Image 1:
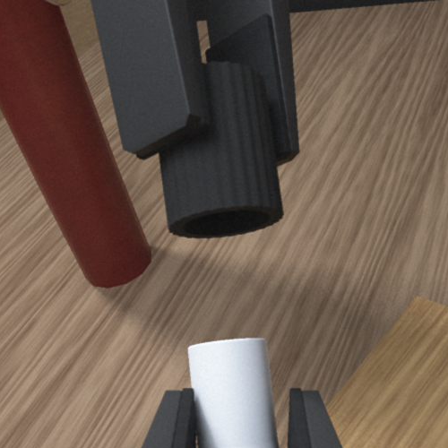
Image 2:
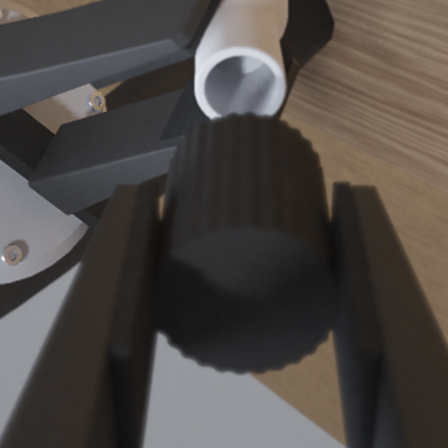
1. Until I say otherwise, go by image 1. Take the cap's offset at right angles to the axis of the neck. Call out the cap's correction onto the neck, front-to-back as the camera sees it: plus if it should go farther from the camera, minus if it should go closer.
+2 mm

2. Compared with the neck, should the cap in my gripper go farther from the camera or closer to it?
It should go farther from the camera.

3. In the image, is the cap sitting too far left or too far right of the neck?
Right

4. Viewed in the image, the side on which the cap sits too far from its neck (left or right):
Right

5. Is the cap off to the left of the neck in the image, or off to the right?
It's off to the right.

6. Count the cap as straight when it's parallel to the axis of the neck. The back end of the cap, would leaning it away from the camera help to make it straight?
Yes
